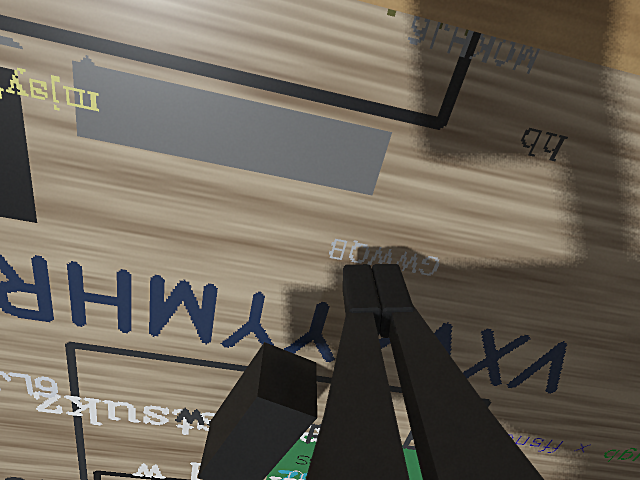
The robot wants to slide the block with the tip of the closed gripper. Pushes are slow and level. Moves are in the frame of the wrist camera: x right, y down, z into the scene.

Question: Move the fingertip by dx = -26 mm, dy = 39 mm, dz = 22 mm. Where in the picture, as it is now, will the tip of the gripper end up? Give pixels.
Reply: [284, 389]

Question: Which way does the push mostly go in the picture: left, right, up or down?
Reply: down

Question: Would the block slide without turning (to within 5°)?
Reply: Yes

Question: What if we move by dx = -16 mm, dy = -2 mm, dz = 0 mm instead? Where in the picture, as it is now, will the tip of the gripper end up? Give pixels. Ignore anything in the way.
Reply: [312, 270]

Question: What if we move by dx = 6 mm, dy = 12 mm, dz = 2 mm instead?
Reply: [390, 320]

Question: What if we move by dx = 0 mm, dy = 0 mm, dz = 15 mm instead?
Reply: [364, 273]

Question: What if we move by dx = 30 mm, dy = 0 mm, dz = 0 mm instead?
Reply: [477, 277]

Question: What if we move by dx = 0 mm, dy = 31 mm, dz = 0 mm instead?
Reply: [370, 387]
